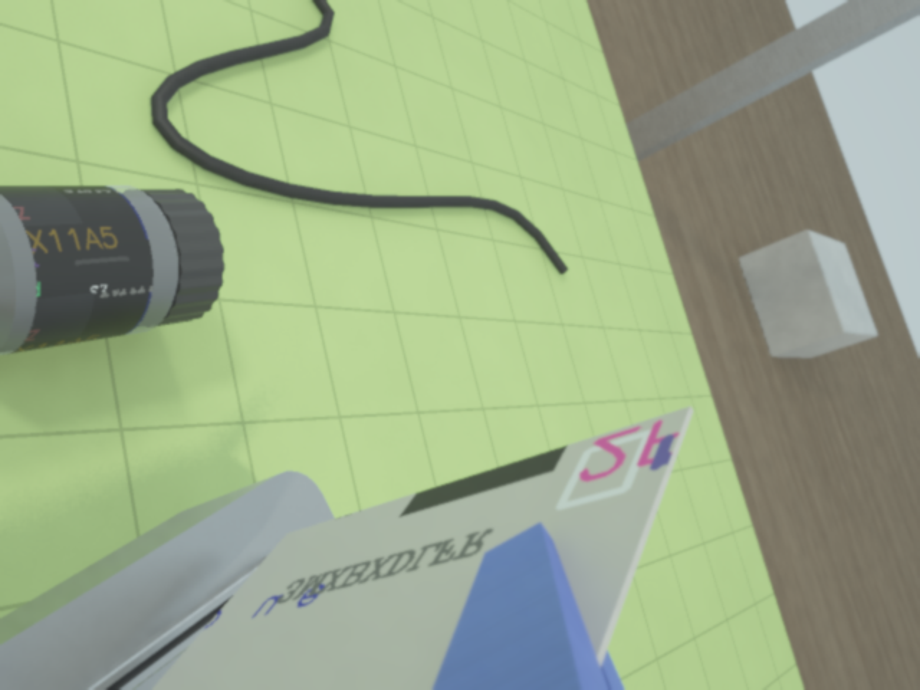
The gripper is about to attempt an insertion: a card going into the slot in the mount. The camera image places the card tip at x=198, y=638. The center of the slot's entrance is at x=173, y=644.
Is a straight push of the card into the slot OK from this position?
No. Twist the card 12° clockwise, as seen from its back end. Then slide it straight in.

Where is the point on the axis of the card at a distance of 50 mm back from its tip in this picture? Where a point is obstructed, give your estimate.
x=414, y=588

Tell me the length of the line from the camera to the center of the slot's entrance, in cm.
16.9 cm

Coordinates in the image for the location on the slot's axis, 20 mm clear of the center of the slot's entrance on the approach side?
x=242, y=628

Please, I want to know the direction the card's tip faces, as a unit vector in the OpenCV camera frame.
[-0.75, 0.32, 0.57]

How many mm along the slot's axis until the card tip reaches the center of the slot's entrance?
8 mm

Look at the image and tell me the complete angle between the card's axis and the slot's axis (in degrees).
1°
